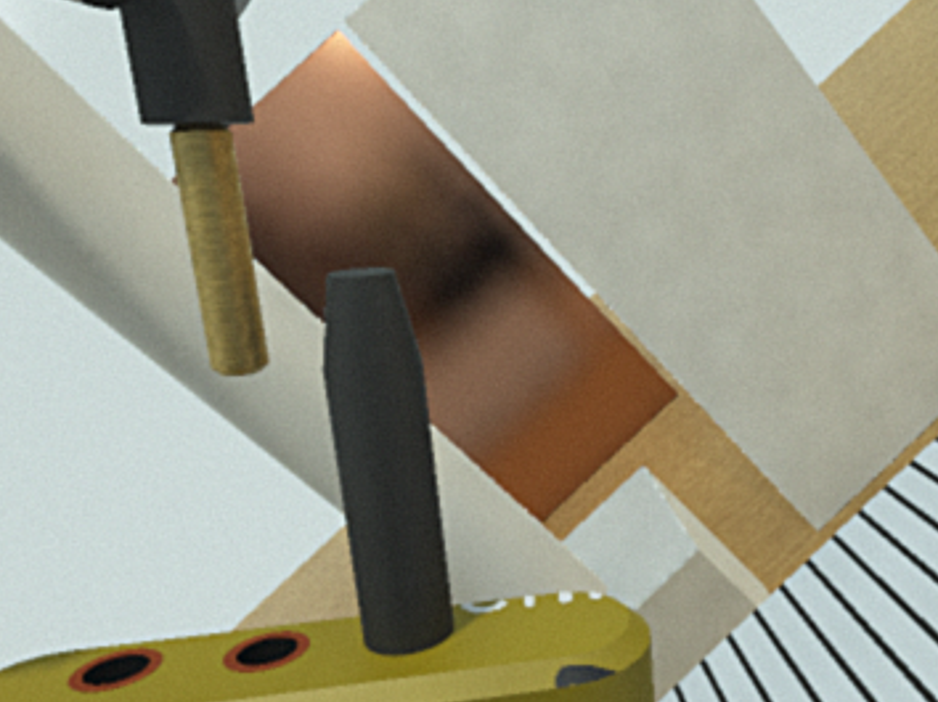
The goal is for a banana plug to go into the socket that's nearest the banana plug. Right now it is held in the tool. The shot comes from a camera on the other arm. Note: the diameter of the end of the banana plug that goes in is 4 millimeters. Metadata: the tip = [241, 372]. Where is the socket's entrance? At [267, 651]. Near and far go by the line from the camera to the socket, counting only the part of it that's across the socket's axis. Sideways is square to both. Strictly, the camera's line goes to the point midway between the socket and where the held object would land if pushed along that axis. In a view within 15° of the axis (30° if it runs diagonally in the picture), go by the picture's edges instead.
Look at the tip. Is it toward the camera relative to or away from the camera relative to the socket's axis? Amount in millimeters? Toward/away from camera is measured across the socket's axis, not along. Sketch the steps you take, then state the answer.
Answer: Tip at [241, 372], socket at [267, 651]
Gap along the axis ≈ 22.4 mm
Pushed straight in, it lands at [288, 637]
Its miss has a component of 8.8 px away from the camera
Scale that way ≈ 5.49 px/mm
Offset = 8.8 / 5.49 = 1.6 mm
=> away, 1.6 mm
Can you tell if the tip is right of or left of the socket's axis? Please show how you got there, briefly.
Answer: Tip at [241, 372], socket at [267, 651]
Gap along the axis ≈ 22.4 mm
Pushed straight in, it lands at [288, 637]
Its miss has a component of 23.4 px right
Scale that way ≈ 13.86 px/mm
Offset = 23.4 / 13.86 = 1.7 mm
=> right
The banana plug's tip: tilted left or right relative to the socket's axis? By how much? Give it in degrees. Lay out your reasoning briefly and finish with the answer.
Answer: Tip at [241, 372]
20 mm back along its center line: [193, 93]
If it were straight, that would be at [192, 93]
The difference has a component of 1.4 px right
At about 16.24 px/mm, that's 1.4 / 16.24 = 0.1 mm
Its back end leans asin(0.1 / 20) = 0° that way
=> 0°
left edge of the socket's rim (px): [235, 659]
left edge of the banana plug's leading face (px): [221, 374]
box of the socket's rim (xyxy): [235, 636, 298, 666]
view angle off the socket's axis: 64°
